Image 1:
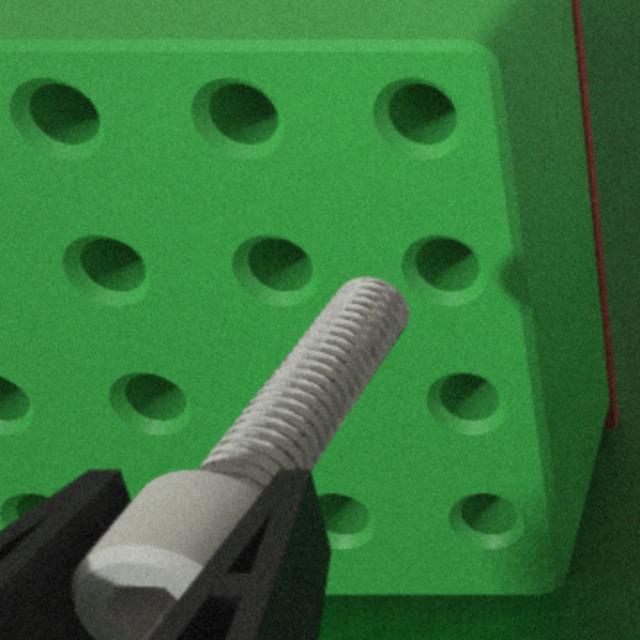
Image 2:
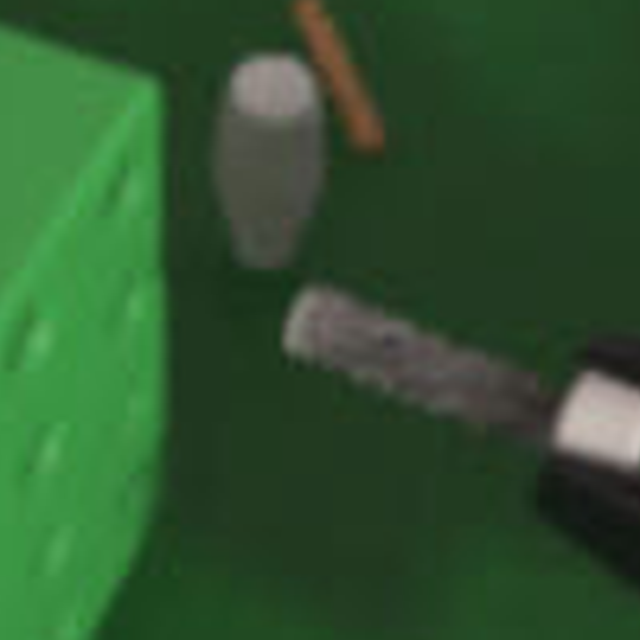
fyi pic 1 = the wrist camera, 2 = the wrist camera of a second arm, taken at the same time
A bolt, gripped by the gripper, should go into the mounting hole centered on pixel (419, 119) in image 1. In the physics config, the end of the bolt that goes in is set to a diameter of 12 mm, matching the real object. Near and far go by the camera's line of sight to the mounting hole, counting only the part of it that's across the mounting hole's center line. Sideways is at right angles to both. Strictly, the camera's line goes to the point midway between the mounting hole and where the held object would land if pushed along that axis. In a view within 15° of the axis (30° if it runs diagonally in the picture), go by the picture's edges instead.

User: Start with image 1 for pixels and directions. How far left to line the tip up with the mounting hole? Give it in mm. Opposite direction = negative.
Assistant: 11.3

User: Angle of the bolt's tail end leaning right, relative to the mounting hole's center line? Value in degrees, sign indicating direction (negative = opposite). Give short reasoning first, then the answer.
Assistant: Tip at [374, 306]
50 mm back along its center line: [189, 563]
If it were straight, that would be at [210, 569]
The difference has a component of 20.6 px left
At about 9.06 px/mm, that's 20.6 / 9.06 = 2.3 mm
Its tail end leans asin(2.3 / 50) = 3° that way, so its tip points right
=> -3

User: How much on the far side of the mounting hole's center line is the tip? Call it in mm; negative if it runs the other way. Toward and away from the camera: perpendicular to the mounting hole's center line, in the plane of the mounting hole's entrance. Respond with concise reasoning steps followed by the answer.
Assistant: Image 1: tip at [374, 306], mounting hole at [419, 119]
Image 2: tip at [301, 317], mounting hole at [125, 190]
Let g be the gap along the axis, d the offset away from image 1's camera, and s the offset to the right in image 1
s ≈ 11.3 mm
In image 1 it looks 27.9 mm out along the axis: 0.54 g + 0.84 d - 0.04 s = 27.9
In image 2 it looks 34.5 mm out along the axis: 0.96 g + 0.09 d + 0.28 s = 34.5
Solving: g = 31.4 mm, d = 13.6 mm
=> 13.6
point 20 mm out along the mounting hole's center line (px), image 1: [377, 173]
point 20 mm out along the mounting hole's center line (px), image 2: [237, 231]
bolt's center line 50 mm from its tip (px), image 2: [595, 439]
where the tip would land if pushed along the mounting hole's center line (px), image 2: [129, 252]
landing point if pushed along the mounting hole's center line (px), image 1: [437, 204]
